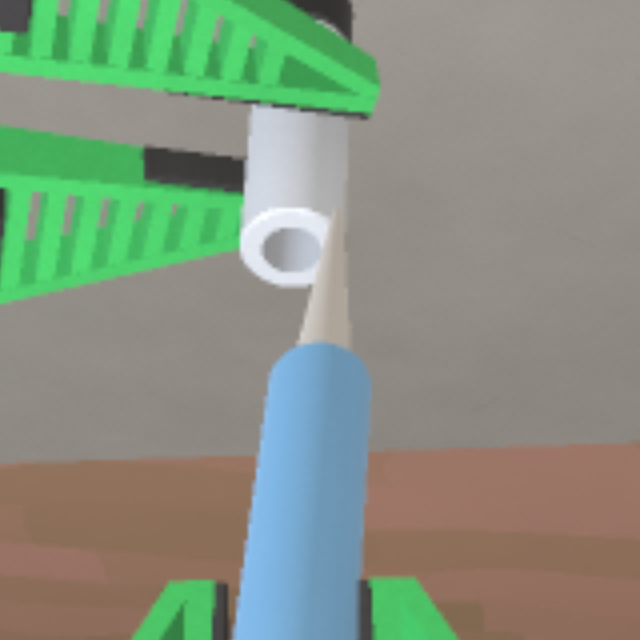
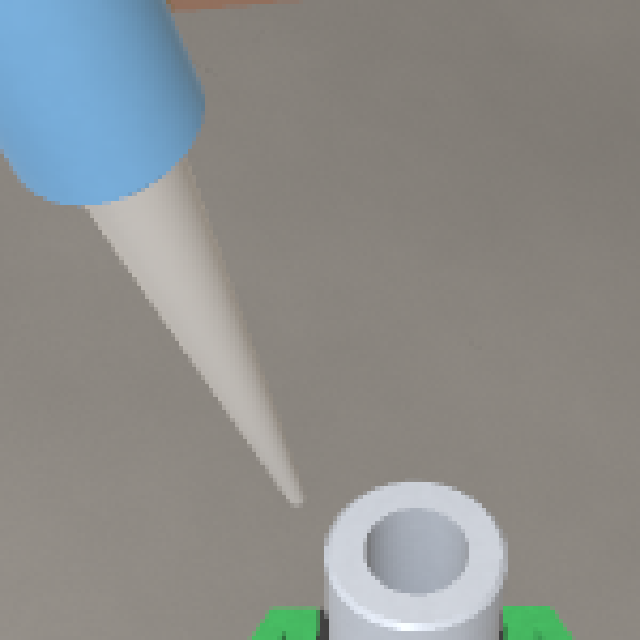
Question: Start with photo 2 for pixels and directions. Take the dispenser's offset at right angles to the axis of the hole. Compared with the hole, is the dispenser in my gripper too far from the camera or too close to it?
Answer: It's too far from the camera.
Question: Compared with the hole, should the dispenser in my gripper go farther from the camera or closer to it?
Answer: It should go closer to the camera.
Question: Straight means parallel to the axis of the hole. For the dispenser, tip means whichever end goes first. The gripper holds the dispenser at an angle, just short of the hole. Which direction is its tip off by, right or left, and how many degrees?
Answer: Right, 13 degrees
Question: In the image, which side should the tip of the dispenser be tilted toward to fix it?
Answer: Left
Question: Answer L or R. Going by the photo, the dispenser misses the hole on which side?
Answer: L
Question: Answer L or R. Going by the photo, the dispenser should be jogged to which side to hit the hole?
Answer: R
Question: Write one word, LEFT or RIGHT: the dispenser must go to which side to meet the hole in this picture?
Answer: RIGHT
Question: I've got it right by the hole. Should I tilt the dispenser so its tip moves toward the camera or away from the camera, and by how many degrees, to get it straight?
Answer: Tip toward the camera, 5°
